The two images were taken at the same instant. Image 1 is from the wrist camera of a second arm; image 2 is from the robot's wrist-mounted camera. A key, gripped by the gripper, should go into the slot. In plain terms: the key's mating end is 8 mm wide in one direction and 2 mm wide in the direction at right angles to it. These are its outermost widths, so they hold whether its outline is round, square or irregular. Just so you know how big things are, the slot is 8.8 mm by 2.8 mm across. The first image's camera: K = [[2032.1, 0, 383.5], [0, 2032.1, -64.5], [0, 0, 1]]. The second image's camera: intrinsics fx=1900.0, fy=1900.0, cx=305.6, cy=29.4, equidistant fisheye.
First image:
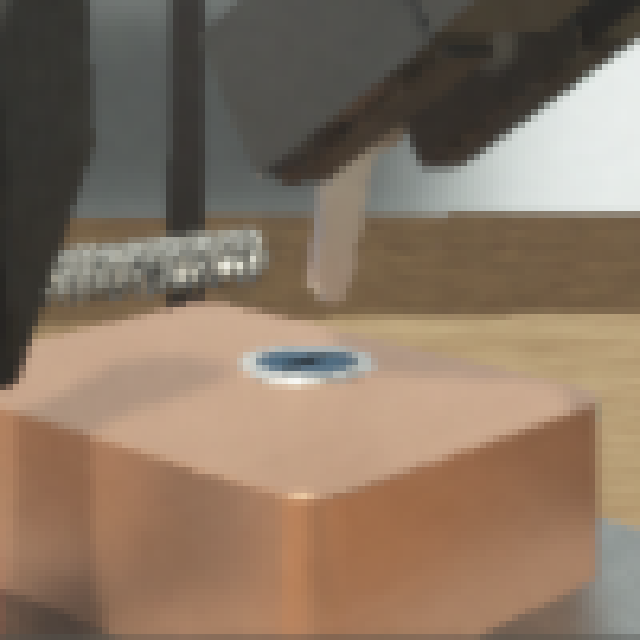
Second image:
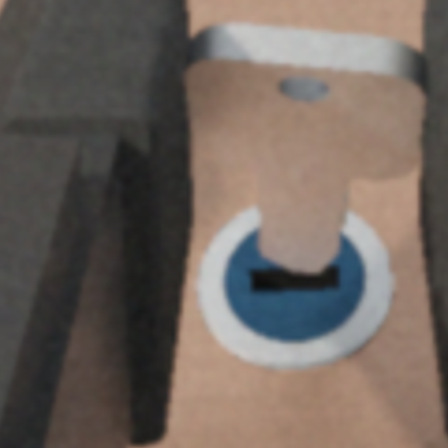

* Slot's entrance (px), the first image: (307, 361)
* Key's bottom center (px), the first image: (331, 300)
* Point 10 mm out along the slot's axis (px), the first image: (307, 290)
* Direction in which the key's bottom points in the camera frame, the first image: [-0.12, 0.99, 0.08]
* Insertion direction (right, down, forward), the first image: [-0.01, 1.00, 0.06]
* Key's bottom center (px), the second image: (305, 261)
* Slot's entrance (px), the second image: (294, 279)
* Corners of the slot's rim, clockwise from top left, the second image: (249, 268), (339, 264), (340, 289), (249, 293)
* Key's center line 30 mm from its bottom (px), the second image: (306, 108)
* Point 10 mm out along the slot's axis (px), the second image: (288, 227)
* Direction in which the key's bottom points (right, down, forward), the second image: [0.00, 0.50, 0.86]
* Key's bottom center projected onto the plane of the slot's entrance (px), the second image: (310, 306)
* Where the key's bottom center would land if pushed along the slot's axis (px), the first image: (330, 363)
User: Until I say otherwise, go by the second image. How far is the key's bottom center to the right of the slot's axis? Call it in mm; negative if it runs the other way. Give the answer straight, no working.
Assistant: 1.2
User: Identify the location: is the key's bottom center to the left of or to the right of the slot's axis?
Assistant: Right
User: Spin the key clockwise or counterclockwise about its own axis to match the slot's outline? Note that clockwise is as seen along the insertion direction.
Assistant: Counterclockwise
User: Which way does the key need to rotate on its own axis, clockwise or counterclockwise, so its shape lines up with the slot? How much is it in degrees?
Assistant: Counterclockwise, 8°
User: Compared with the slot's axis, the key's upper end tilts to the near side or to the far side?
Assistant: Near side
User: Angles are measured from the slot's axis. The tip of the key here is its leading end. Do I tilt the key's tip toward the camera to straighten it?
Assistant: Yes.
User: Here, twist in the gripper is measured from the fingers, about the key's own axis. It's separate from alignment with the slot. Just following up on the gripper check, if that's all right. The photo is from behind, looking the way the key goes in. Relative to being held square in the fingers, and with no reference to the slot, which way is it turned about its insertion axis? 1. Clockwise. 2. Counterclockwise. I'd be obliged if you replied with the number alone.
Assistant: 1
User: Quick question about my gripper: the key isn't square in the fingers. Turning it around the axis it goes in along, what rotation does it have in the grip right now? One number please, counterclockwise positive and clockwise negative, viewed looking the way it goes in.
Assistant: -6°
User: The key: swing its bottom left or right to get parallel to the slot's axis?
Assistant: Right
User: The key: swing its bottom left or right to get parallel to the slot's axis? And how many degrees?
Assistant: Right, 2°
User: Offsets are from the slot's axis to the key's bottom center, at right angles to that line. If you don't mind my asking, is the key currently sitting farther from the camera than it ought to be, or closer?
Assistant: closer
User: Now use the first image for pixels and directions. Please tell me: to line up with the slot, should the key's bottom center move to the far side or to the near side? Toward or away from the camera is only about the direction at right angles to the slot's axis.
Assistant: Far side
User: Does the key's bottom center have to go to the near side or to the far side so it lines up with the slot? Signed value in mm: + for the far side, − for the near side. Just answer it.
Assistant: 1.0
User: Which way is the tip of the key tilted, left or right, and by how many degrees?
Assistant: Left, 6 degrees
